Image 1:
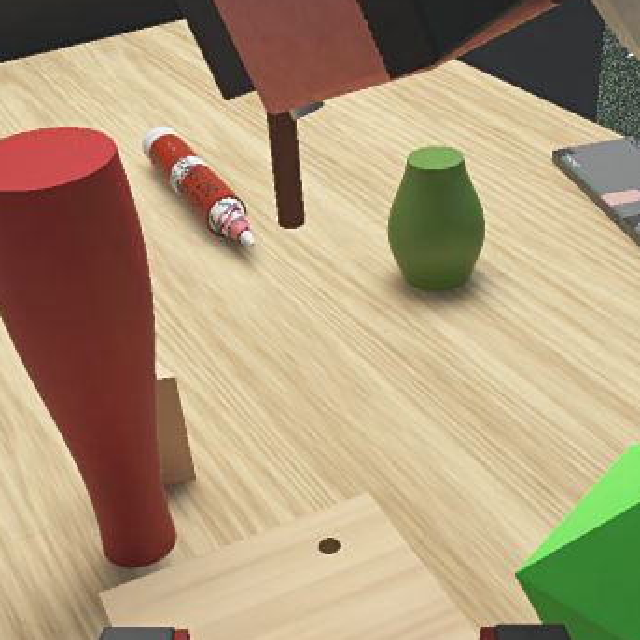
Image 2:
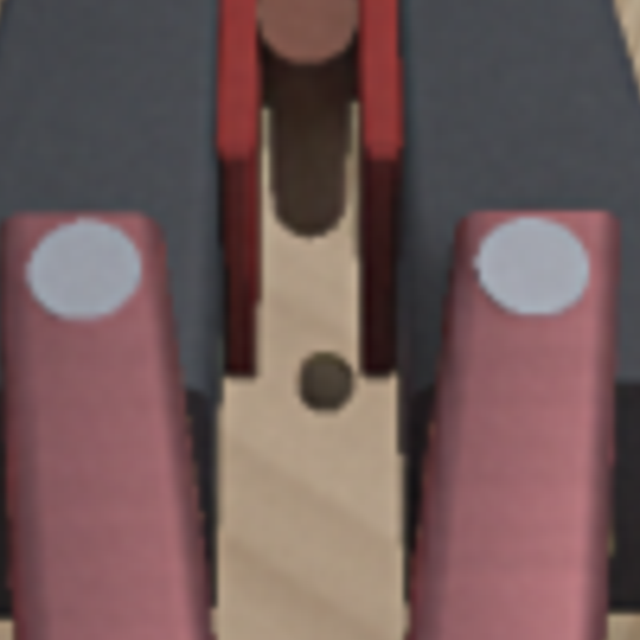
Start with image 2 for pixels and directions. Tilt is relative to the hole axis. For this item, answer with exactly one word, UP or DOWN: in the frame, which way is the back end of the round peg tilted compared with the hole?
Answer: DOWN
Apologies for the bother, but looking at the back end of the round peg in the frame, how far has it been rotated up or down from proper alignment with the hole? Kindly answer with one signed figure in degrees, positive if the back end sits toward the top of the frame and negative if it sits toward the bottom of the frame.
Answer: -2°
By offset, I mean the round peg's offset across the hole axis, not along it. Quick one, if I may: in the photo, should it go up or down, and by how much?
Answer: Up, 1.9 mm
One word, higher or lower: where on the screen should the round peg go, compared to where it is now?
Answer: higher
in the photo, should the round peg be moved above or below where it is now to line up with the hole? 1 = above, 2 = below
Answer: 1
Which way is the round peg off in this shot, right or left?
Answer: It's off to the left.
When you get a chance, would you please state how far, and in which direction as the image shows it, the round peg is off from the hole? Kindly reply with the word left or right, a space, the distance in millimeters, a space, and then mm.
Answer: left 3.4 mm
